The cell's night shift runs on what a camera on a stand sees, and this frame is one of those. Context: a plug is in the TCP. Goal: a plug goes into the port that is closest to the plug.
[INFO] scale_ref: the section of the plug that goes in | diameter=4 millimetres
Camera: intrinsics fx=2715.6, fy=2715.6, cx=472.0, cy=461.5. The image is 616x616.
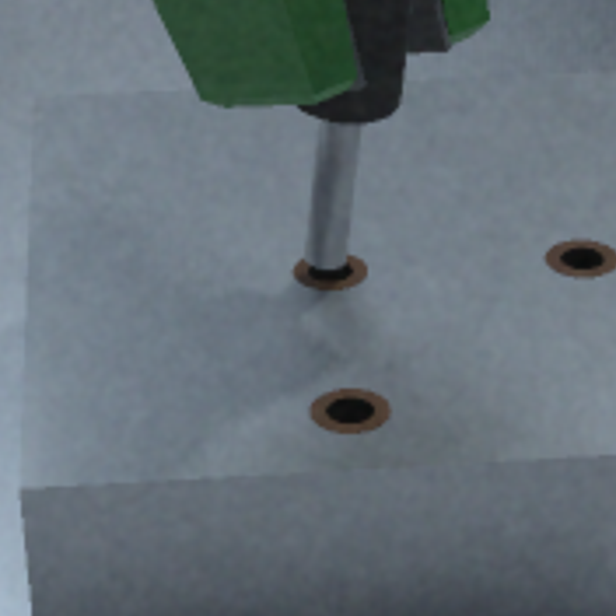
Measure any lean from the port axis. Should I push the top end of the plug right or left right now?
Left

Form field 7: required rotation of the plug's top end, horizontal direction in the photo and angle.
Left, 6°

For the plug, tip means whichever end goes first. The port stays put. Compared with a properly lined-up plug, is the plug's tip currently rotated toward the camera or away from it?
The tip is rotated 3° away from the camera.
